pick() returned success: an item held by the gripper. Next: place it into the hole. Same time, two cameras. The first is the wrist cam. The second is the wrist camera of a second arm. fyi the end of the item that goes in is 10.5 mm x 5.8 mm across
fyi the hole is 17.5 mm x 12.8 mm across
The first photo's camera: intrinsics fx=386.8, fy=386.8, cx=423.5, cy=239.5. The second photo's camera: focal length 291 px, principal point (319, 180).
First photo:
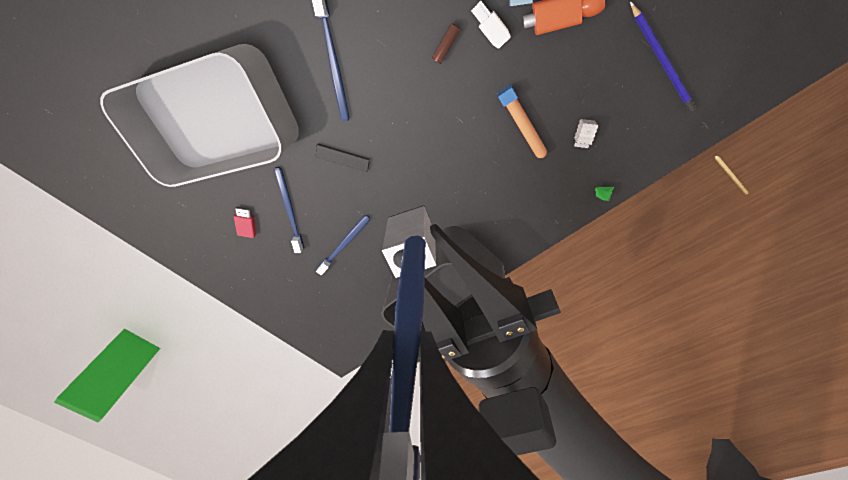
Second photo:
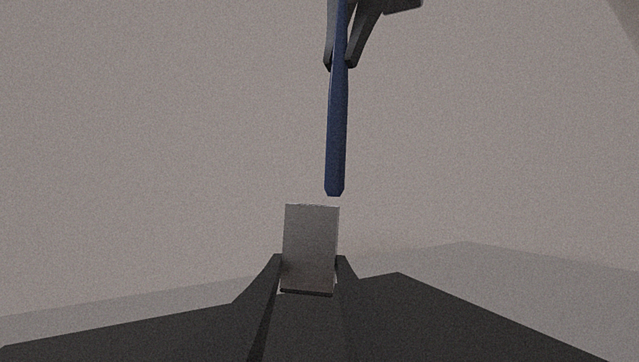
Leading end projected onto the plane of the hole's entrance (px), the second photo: (333, 205)

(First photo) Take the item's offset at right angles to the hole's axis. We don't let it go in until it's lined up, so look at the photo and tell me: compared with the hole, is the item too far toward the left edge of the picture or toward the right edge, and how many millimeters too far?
Toward the right edge, 2 mm

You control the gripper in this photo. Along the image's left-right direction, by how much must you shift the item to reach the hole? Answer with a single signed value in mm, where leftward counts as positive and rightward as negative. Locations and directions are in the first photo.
+2 mm
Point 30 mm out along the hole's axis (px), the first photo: (407, 294)
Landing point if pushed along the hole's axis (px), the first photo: (415, 234)

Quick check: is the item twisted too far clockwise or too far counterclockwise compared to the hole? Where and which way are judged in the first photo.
clockwise

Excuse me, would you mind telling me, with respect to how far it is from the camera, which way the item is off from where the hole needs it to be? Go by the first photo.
Too near the camera
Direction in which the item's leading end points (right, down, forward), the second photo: [-0.05, 1.00, -0.07]
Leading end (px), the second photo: (333, 196)
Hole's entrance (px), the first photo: (409, 258)
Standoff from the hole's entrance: 4 mm
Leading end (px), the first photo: (415, 238)
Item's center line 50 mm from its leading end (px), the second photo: (338, 98)

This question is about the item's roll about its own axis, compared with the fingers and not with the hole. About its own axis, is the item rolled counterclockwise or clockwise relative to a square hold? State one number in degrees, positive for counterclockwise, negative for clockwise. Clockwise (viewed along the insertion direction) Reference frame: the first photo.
9
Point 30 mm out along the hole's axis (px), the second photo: (318, 140)
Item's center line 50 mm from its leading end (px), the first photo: (409, 305)

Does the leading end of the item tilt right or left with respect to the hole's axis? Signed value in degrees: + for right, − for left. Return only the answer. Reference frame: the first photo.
1

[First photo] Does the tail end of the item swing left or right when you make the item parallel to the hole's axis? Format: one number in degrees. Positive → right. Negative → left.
1
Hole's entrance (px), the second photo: (314, 204)
